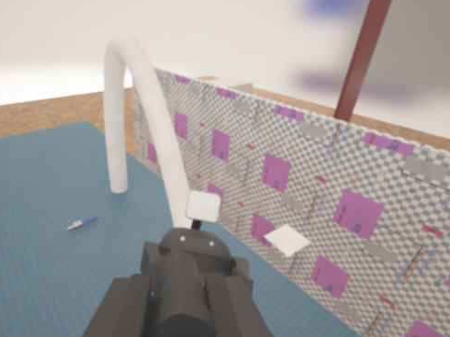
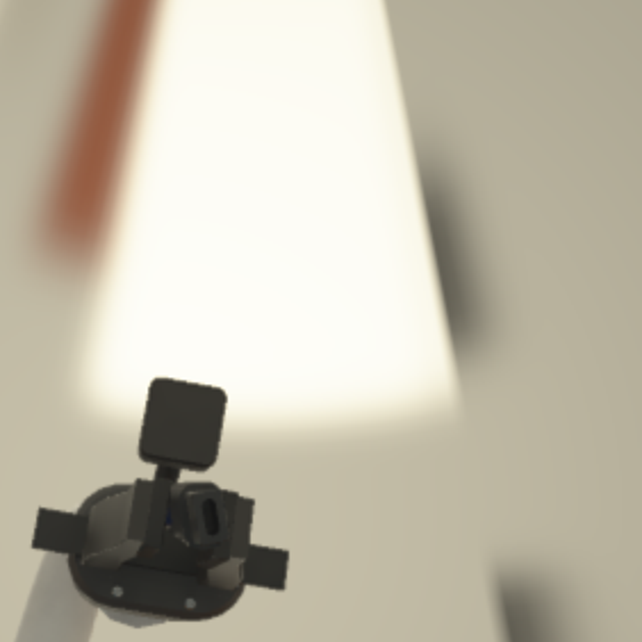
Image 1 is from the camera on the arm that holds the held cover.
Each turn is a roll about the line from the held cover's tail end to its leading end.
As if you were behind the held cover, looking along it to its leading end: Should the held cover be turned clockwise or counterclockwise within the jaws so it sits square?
Counterclockwise

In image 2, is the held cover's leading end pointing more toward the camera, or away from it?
Toward
